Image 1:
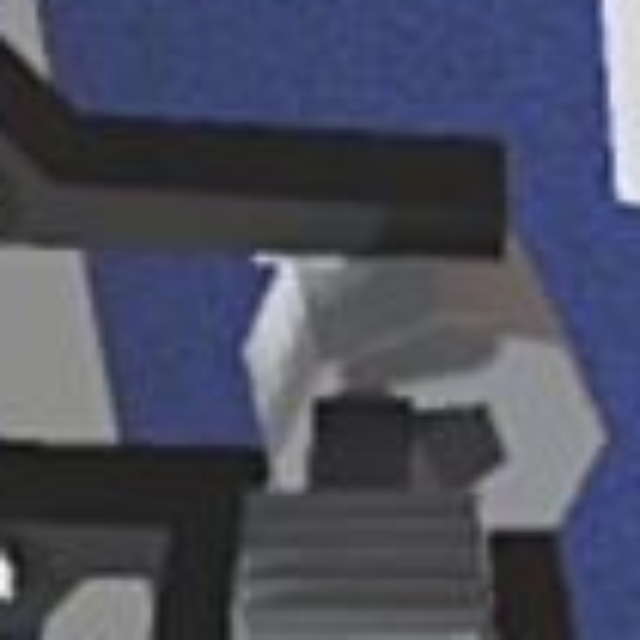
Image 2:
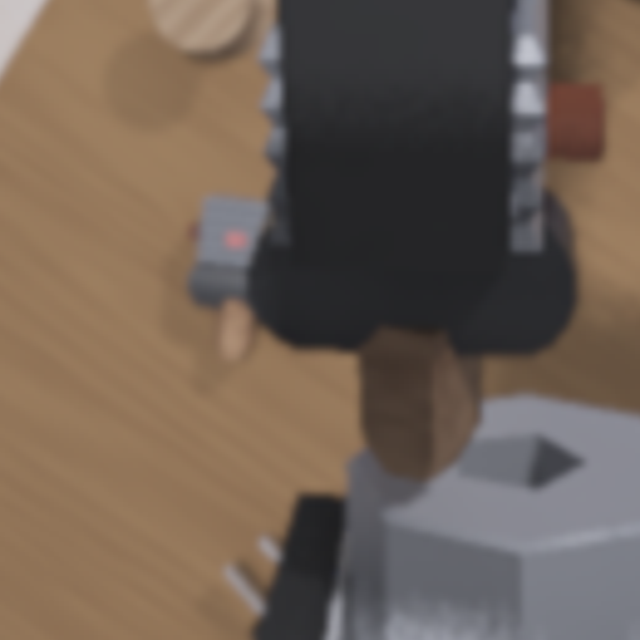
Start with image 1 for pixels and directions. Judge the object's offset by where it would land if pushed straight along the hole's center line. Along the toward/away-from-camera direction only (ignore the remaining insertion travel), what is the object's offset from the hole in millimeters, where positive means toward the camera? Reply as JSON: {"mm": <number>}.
{"mm": 10.3}

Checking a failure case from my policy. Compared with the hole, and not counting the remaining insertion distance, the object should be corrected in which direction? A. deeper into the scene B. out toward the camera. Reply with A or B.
A

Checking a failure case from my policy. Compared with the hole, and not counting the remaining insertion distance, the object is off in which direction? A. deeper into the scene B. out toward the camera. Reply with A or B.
B

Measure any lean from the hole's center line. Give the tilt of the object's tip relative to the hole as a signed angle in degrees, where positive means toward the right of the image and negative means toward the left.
+10°

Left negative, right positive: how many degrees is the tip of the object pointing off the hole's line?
10°

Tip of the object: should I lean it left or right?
Left.

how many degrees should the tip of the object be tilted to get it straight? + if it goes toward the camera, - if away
+3°

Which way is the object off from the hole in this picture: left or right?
left

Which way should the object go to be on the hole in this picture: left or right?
right
